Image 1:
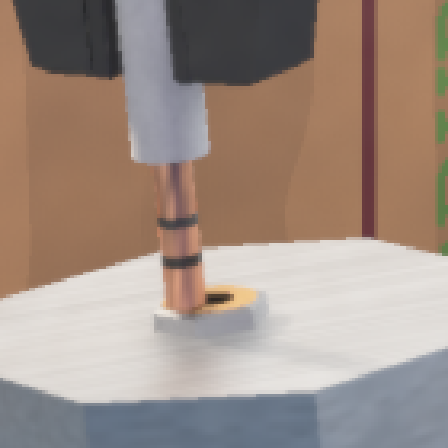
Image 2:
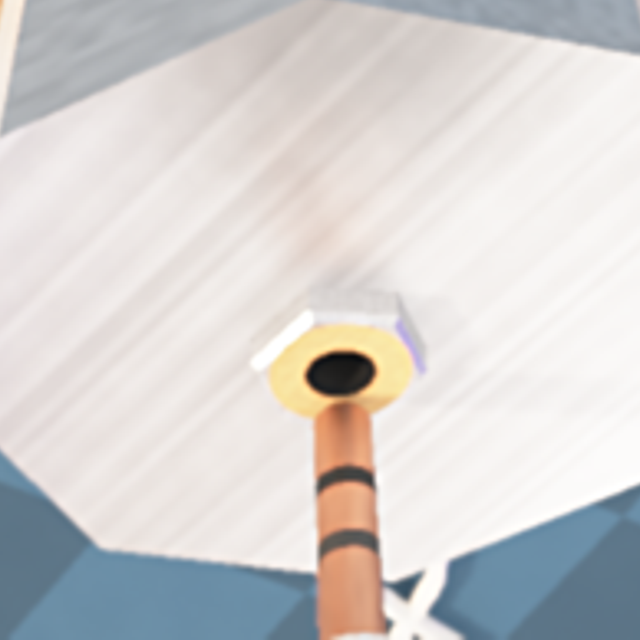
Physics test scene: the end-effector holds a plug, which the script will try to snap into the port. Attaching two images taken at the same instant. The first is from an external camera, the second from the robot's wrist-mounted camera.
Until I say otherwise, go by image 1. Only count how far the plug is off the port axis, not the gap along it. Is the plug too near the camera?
Yes

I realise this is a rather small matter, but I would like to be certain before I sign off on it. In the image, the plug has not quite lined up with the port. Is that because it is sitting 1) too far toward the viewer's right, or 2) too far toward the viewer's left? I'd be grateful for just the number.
2
